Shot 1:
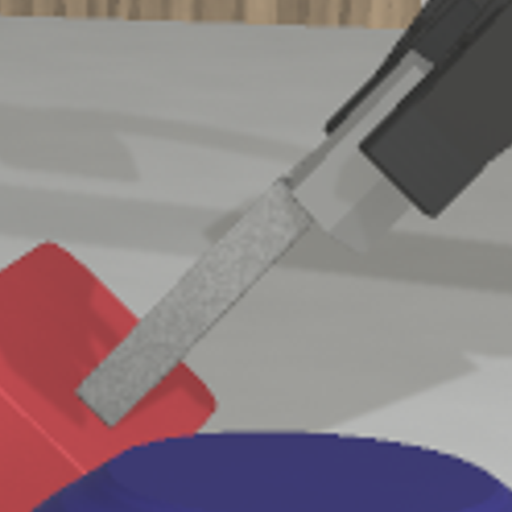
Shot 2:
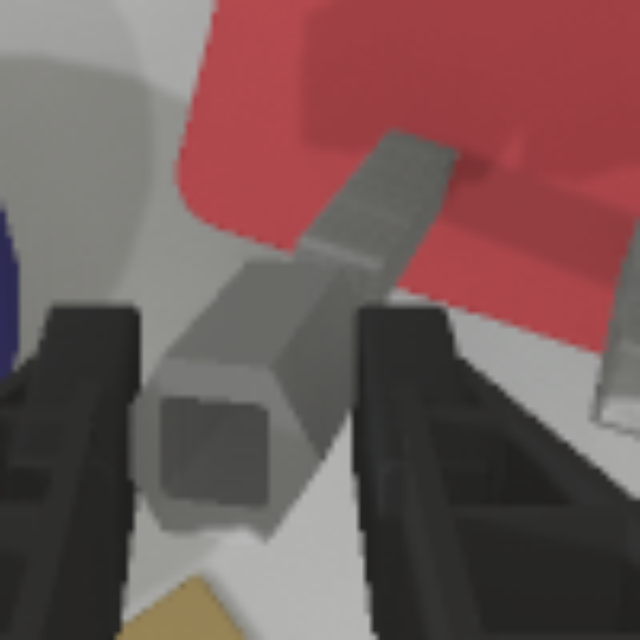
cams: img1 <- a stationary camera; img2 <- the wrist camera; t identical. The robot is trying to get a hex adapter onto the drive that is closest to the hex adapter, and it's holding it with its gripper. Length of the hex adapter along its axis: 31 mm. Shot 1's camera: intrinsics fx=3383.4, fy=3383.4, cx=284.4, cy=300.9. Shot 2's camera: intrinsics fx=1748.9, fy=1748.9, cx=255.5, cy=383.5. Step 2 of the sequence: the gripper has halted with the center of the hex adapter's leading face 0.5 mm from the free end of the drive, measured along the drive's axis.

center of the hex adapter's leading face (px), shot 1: [325, 217]
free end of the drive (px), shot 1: [301, 194]
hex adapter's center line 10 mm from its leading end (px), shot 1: [364, 176]
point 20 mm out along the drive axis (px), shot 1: [379, 112]
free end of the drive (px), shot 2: [329, 293]
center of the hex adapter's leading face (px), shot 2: [294, 338]
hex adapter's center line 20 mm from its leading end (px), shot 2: [246, 406]
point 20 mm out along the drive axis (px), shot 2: [284, 357]
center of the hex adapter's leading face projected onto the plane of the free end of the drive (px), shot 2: [295, 336]
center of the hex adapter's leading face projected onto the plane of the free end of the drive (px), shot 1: [323, 219]
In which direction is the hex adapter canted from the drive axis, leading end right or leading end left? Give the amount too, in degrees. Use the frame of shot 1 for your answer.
0°
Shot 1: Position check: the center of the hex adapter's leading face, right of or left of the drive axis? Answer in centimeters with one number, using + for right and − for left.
0.58
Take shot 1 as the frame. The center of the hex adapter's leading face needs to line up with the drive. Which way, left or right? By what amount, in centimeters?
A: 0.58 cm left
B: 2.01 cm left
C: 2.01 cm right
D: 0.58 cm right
A
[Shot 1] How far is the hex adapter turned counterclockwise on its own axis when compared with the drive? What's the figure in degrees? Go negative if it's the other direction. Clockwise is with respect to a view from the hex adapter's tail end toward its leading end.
14
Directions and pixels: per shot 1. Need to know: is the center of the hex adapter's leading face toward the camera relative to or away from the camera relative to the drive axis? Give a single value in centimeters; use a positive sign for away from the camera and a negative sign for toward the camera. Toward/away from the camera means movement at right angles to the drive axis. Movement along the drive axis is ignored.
-0.22
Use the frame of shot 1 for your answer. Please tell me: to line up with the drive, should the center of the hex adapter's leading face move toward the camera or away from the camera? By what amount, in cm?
0.22 cm away
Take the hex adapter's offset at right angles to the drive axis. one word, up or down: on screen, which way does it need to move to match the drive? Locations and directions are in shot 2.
up
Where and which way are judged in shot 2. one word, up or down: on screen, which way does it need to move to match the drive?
up
